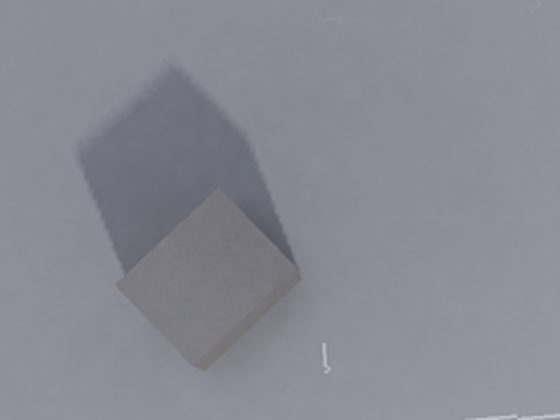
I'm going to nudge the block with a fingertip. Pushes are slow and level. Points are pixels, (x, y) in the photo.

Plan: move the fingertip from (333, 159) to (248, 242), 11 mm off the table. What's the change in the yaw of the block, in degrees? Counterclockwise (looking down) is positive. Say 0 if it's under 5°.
0
